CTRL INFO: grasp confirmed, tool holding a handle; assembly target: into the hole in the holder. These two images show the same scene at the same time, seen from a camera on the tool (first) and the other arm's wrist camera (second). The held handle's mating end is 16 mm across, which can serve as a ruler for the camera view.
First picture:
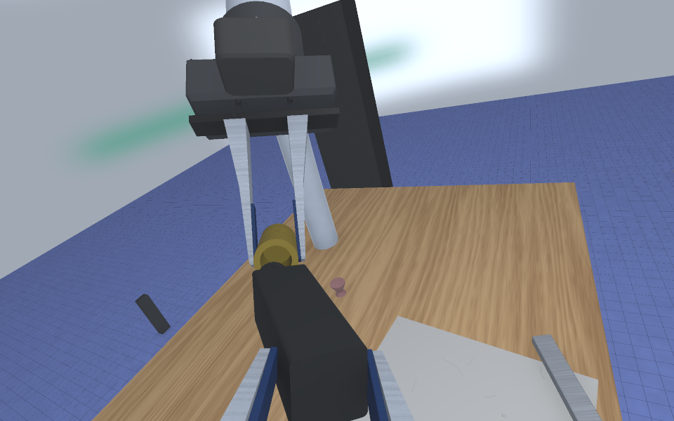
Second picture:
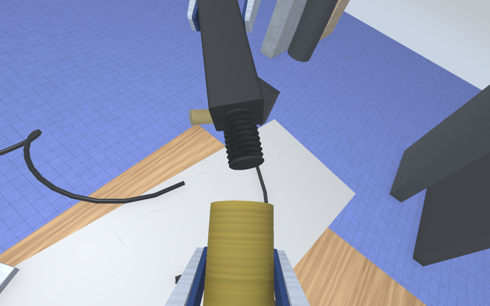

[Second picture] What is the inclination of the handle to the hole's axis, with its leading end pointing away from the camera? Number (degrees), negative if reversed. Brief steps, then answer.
Leading end at (246,164)
50 mm back along its center line: (229,70)
If it were straight, that would be at (249,68)
The difference has a component of 0.9 px away from the camera
At about 1.32 px/mm, that's 0.9 / 1.32 = 0.7 mm
Its rear end leans asin(0.7 / 50) = 1° that way, so its leading end points towards the camera
=> -1
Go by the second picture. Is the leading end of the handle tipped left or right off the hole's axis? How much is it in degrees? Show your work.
Leading end at (246,164)
50 mm back along its center line: (229,70)
If it were straight, that would be at (249,68)
The difference has a component of 20.1 px left
At about 2.01 px/mm, that's 20.1 / 2.01 = 10.0 mm
Its rear end leans asin(10.0 / 50) = 12° that way, so its leading end points right
=> Right, 12°
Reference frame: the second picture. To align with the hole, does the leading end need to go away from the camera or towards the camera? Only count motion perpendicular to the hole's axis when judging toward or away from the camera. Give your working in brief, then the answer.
The second picture: leading end at (246,164), hole at (242,205)
The first picture: leading end at (272,276), hole at (276,260)
Let g be the gap along the axis, d the offset away from the second picture's camera, and s the offset to the right in the second picture
s ≈ 1.4 mm
In the second picture it looks 17.0 mm out along the axis: 0.99 g - 0.13 d = 17.0
In the first picture it looks 7.8 mm out along the axis: 0.28 g + 0.94 d + 0.2 s = 7.8
Solving: g = 17.5 mm, d = 2.8 mm
=> Towards
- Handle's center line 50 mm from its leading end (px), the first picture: (294,319)
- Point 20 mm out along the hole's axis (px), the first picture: (274,272)
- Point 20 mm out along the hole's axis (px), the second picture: (243,157)
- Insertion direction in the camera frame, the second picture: [-0.03, 0.94, -0.33]
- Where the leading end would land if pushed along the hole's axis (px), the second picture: (245,206)
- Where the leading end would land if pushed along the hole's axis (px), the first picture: (273,266)
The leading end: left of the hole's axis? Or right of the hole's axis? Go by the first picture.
Left
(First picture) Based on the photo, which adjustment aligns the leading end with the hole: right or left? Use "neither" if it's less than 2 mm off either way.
neither
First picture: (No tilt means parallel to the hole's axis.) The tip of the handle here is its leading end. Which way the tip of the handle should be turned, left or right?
It should be turned to the right.
